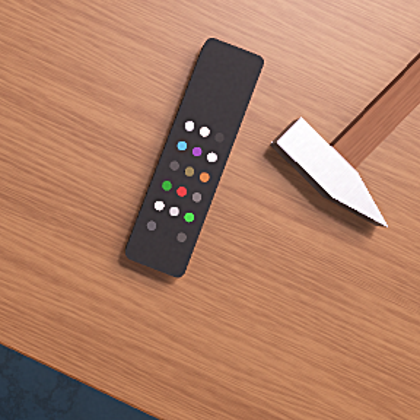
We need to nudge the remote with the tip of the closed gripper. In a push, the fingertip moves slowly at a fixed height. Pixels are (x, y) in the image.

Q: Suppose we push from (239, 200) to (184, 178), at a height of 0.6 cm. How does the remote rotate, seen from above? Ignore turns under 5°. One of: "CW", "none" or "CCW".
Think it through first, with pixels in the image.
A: In the image, it goes mostly left.
The center of mass is at (193, 157).
The push's line passes below the center of mass.
Pushing left, below the center of mass, turns it clockwise.
Answer: CW
